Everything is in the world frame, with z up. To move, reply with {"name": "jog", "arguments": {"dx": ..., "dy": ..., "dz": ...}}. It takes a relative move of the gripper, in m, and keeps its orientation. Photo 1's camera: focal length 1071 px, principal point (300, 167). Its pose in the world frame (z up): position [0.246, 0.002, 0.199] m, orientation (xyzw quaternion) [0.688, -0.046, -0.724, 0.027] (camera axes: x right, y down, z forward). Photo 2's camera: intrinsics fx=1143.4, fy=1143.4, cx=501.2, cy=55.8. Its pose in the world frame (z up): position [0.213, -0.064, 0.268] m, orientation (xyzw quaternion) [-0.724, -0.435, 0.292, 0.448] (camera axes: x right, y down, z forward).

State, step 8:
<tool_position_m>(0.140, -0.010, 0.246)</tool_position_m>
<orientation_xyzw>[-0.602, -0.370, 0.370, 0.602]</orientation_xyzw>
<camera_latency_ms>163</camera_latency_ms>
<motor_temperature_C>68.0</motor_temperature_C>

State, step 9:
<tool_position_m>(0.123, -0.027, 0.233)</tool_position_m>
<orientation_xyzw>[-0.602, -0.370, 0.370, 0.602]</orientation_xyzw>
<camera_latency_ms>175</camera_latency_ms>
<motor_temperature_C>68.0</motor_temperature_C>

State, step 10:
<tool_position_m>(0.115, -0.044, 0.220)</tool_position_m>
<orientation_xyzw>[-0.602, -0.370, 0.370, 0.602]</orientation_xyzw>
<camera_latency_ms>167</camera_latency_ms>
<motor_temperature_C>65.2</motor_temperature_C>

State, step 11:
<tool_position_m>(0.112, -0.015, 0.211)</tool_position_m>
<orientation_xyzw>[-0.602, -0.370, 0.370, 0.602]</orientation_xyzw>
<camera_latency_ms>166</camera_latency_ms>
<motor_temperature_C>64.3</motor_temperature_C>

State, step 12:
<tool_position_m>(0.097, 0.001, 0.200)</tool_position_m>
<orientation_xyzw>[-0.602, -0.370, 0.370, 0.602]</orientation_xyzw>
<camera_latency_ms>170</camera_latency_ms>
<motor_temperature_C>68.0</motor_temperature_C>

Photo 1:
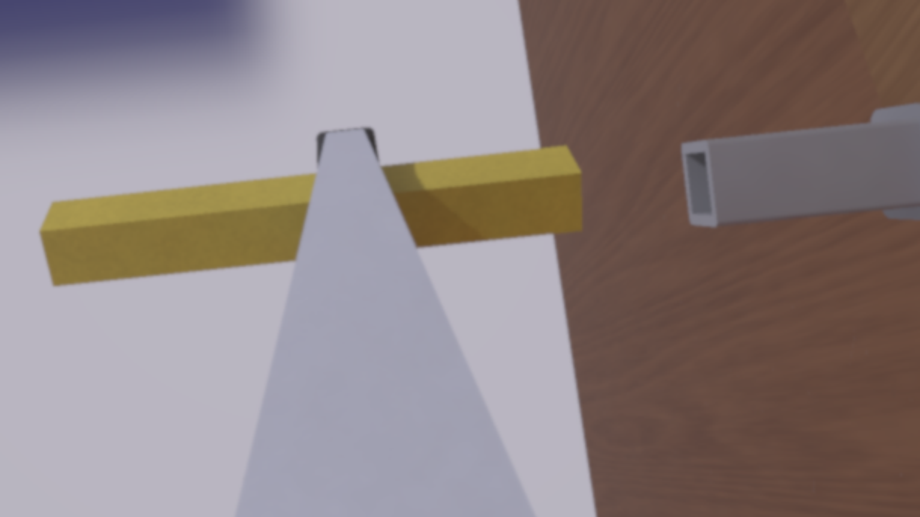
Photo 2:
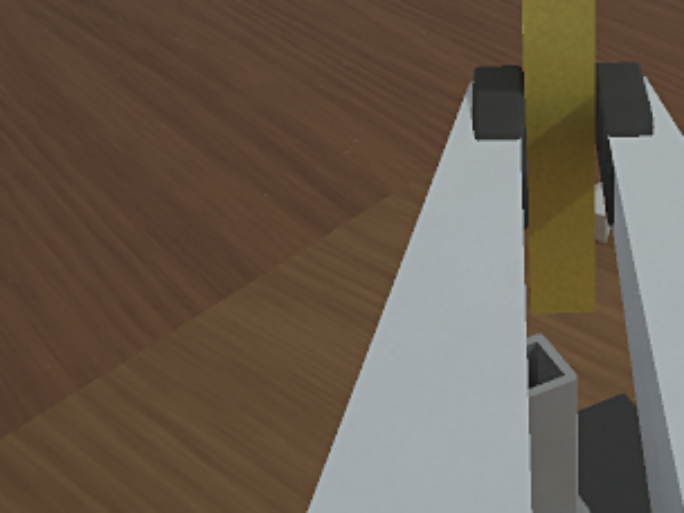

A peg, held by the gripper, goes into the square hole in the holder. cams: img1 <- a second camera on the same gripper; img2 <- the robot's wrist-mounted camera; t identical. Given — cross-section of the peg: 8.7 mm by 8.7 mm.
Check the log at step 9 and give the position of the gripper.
(0.123, -0.027, 0.233)
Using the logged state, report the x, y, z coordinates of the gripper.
(0.097, 0.001, 0.200)
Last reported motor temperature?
68.0 C
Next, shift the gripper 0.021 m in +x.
{"name": "jog", "arguments": {"dx": 0.021, "dy": 0.000, "dz": 0.000}}
